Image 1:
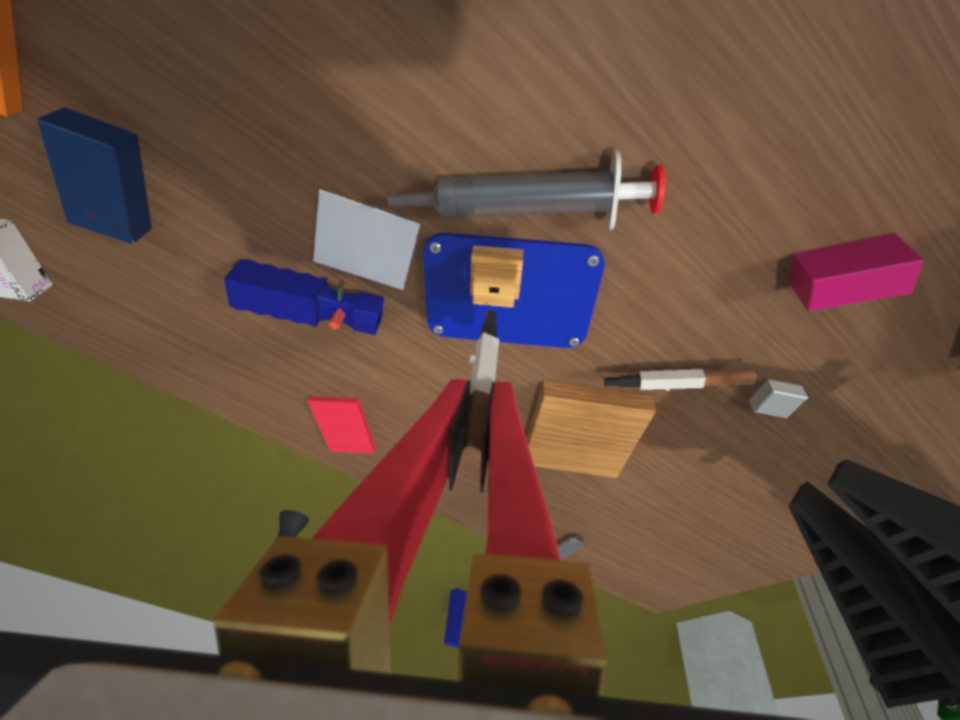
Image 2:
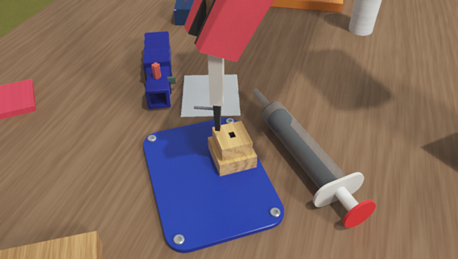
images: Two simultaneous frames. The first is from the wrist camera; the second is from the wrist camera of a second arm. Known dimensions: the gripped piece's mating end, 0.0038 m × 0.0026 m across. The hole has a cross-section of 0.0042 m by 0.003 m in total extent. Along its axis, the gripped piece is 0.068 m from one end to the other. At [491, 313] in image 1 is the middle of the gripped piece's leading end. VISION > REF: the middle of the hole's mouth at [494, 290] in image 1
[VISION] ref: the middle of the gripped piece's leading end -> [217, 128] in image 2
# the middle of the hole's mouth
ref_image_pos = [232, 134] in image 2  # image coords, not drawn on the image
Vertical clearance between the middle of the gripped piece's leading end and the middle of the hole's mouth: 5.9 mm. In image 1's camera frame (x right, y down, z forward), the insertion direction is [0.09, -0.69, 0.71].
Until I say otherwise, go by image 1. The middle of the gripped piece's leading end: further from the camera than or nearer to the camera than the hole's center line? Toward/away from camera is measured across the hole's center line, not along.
Further

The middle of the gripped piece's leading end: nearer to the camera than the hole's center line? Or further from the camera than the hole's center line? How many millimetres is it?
Further, 7.2 mm

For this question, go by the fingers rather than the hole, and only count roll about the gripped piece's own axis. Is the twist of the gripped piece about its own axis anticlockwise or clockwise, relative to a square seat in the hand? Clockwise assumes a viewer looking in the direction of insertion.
Clockwise

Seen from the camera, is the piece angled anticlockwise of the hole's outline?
No

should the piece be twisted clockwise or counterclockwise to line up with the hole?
counterclockwise
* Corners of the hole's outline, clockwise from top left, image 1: [489, 286], [499, 287], [499, 293], [488, 292]
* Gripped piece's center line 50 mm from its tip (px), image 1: [479, 406]
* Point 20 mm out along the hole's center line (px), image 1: [490, 321]
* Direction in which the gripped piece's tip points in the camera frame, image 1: [0.09, -0.69, 0.71]
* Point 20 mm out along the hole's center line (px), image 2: [232, 103]
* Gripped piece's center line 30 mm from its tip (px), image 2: [216, 77]
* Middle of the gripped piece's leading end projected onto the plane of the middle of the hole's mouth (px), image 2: [218, 137]
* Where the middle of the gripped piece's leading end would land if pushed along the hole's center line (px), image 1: [492, 304]

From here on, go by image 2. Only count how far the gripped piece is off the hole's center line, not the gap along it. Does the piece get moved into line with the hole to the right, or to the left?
right

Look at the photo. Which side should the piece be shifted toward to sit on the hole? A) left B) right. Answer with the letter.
B
